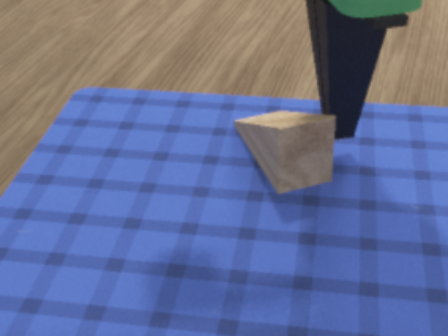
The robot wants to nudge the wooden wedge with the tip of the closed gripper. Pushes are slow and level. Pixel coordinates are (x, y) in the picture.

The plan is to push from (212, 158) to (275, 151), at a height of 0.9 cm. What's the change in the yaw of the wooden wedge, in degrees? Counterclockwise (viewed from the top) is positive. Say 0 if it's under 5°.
0
